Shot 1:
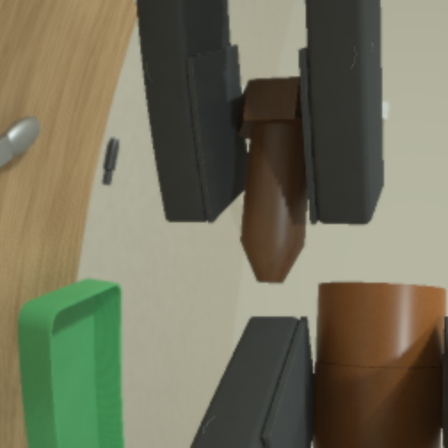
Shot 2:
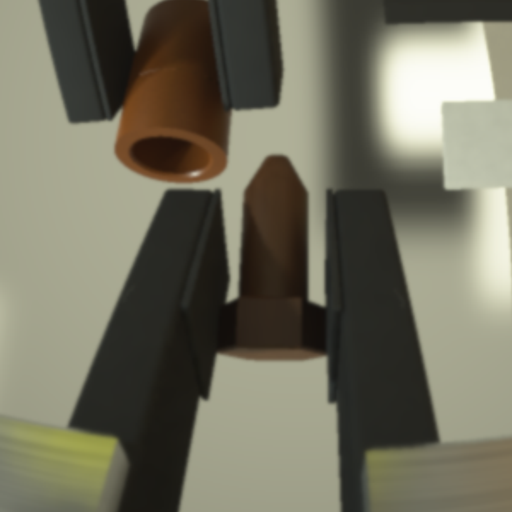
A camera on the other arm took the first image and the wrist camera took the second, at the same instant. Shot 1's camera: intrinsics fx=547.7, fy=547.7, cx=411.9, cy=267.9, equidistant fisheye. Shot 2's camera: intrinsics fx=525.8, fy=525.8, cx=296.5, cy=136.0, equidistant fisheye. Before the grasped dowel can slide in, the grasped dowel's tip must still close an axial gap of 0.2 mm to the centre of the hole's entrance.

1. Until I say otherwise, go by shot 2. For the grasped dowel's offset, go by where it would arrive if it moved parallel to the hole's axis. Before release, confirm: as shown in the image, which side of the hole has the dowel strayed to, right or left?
Right
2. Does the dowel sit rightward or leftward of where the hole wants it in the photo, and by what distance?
Rightward, 22.6 mm
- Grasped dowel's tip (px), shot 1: (270,282)
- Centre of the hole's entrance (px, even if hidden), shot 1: (382,287)
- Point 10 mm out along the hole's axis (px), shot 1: (384,235)
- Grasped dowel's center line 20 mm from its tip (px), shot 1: (277,185)
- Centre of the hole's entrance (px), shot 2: (170,158)
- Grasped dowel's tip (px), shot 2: (277,160)
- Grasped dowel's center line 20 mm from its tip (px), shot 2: (274,251)
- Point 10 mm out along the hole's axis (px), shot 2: (164,200)
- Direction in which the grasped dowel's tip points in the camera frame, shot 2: [0.01, -0.86, 0.51]
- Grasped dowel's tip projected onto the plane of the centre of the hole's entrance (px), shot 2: (277,159)
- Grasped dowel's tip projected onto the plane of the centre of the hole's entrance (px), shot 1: (270,283)
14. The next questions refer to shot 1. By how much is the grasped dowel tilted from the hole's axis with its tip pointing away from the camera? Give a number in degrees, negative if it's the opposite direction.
0
